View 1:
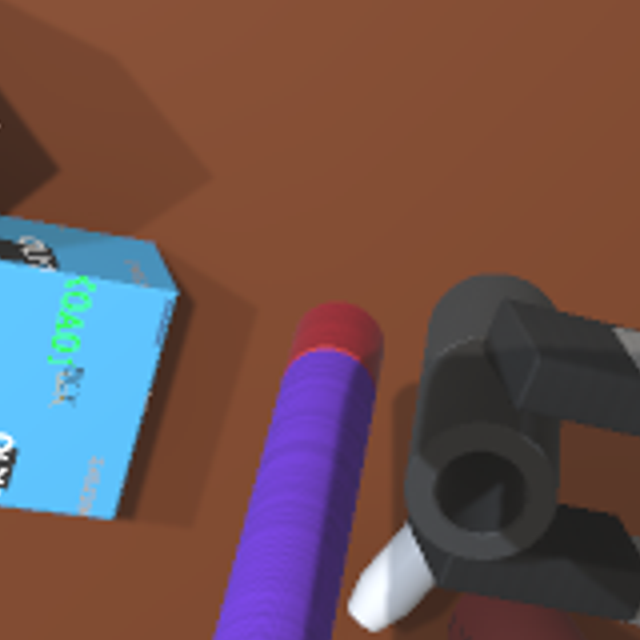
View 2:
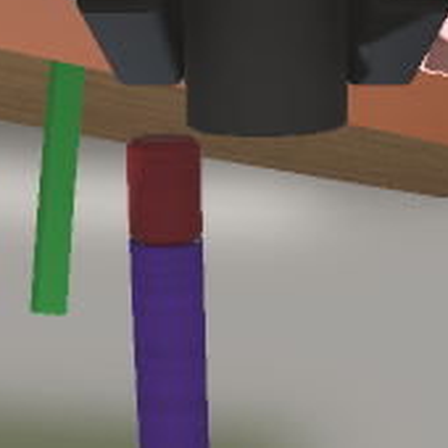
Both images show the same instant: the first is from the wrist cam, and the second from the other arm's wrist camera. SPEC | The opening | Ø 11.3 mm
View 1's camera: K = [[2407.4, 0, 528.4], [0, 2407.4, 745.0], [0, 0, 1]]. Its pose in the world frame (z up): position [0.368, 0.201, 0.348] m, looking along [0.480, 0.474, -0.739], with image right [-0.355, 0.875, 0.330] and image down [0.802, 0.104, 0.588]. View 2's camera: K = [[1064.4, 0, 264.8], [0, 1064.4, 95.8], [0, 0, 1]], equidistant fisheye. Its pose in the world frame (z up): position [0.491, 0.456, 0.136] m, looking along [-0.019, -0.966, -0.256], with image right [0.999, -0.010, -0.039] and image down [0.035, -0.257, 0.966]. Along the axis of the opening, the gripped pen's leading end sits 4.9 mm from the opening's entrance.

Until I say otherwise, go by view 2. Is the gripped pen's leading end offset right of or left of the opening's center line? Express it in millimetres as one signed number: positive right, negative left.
-13.4
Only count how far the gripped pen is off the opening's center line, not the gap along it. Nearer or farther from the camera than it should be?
farther
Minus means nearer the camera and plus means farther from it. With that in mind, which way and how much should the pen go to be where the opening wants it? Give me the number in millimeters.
-24.1 mm
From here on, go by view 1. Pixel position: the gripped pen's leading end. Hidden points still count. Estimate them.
(340, 340)
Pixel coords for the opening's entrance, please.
(481, 494)
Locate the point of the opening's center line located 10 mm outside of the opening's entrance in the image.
(477, 532)
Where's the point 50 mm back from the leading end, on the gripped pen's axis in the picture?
(294, 544)
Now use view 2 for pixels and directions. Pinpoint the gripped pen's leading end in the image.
(163, 138)
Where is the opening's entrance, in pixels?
(266, 125)
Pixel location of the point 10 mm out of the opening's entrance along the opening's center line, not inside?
(267, 207)
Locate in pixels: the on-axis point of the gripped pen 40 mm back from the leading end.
(172, 401)
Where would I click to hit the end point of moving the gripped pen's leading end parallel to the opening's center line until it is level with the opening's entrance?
(162, 104)
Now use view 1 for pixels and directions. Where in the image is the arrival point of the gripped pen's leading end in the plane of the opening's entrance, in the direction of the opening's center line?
(343, 324)
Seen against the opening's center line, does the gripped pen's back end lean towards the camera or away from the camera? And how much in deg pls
0°
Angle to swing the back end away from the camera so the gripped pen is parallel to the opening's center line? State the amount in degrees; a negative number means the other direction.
0
